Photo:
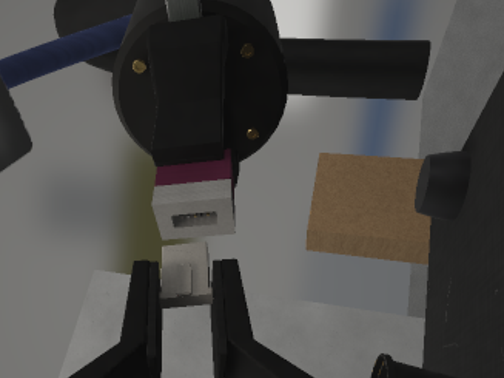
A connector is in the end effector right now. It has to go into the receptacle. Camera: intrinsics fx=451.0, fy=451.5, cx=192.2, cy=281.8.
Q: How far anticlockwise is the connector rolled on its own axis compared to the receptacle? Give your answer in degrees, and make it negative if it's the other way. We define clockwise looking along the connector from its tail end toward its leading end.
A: -1
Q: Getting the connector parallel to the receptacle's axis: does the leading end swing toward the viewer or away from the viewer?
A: Away
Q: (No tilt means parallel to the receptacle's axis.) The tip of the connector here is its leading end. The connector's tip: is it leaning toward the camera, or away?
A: toward
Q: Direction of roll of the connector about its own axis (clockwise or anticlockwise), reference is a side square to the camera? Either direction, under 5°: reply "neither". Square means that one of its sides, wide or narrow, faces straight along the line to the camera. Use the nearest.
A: Anticlockwise
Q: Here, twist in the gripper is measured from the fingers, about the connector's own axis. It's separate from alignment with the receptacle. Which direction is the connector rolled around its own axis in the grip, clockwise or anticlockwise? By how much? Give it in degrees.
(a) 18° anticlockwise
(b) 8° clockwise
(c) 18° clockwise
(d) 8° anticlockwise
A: d
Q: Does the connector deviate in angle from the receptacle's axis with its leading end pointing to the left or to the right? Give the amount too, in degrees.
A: 4° left
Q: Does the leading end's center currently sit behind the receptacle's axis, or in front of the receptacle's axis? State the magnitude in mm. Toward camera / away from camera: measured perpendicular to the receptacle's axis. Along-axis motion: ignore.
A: 1.5 mm behind
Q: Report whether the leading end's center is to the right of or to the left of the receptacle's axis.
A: Left
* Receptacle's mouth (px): (194, 219)
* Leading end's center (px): (185, 248)
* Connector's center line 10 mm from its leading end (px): (185, 276)
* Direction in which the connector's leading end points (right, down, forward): [-0.02, -0.82, 0.58]
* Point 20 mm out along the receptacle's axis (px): (192, 270)
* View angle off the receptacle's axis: 43°
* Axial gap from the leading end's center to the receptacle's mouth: 10.4 mm
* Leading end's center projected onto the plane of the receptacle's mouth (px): (186, 223)
